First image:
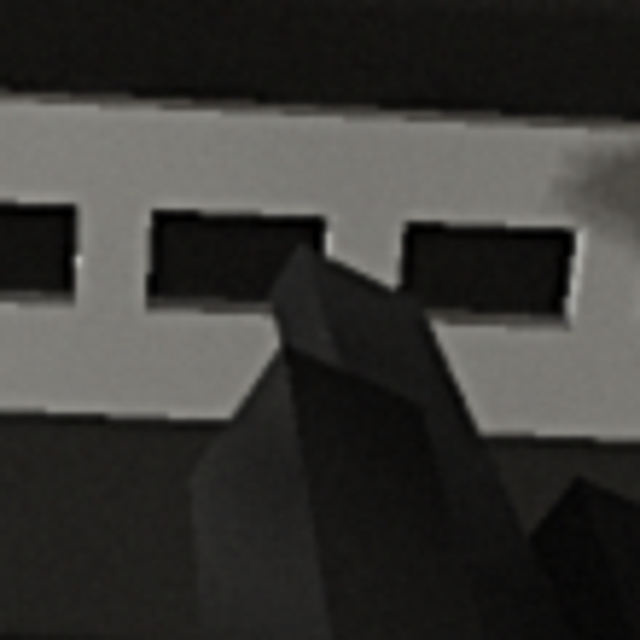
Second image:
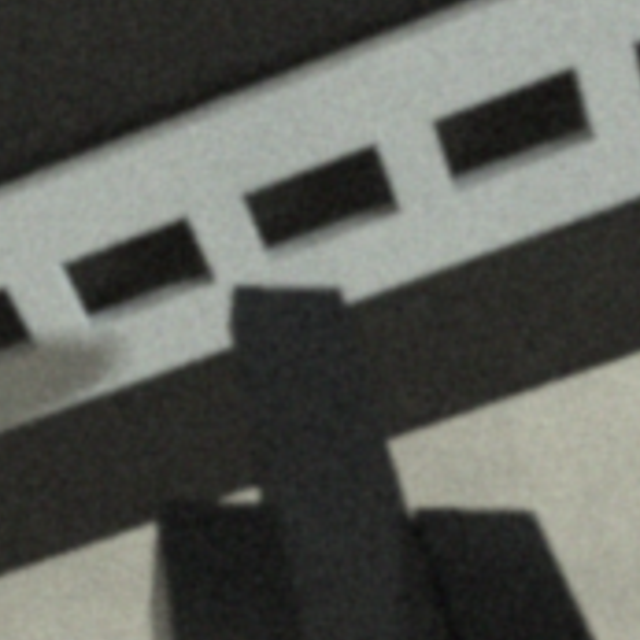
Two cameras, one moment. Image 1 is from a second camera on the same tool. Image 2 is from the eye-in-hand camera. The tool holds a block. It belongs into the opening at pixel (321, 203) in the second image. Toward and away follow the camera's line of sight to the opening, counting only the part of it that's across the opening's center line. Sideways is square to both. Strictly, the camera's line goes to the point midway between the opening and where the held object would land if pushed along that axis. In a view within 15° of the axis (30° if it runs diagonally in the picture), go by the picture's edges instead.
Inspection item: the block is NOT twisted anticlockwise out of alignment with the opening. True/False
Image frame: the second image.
True

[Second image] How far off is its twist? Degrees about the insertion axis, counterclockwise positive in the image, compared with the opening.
-25.0

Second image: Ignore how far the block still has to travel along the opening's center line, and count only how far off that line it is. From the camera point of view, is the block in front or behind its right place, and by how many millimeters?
Behind, 3.9 mm

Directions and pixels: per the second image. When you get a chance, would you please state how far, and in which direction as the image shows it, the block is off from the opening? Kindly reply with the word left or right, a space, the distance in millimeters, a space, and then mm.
left 9.3 mm

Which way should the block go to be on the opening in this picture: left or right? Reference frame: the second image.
right

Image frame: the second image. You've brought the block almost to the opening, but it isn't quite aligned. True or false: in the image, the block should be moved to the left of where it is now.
False

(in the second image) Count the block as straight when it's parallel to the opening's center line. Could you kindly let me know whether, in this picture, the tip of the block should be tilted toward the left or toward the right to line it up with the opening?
The tip should be tilted toward the left.

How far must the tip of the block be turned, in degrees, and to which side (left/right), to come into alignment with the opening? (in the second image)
2.7 degrees, left
